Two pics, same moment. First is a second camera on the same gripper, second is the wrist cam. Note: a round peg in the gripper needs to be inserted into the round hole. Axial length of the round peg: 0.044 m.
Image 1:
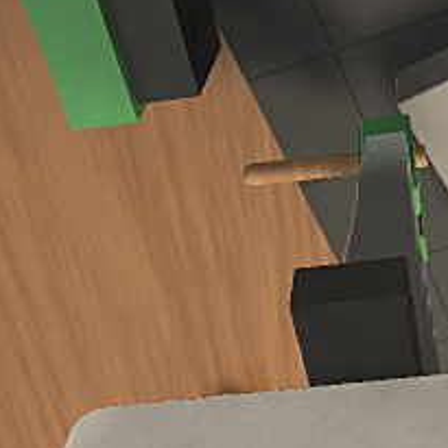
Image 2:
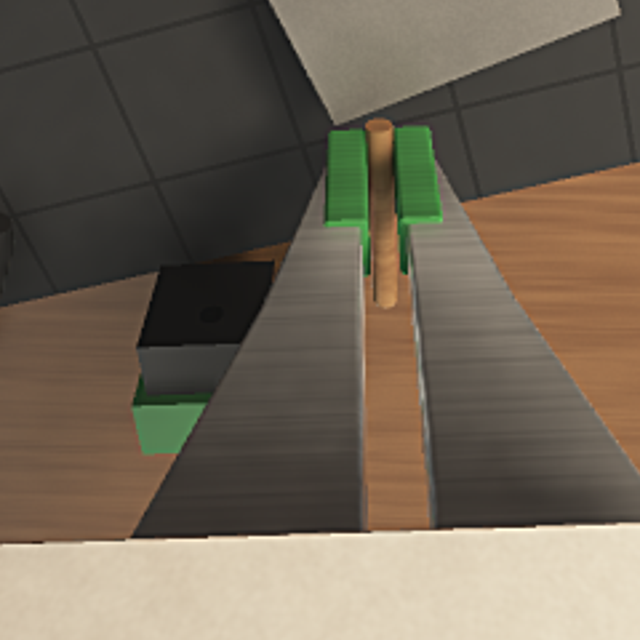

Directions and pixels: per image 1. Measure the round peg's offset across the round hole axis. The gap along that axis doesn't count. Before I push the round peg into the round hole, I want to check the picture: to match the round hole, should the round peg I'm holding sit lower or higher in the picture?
higher

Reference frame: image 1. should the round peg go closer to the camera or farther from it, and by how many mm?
closer to the camera, 14.4 mm

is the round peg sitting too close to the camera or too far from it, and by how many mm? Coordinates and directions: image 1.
too far from the camera, 14.4 mm
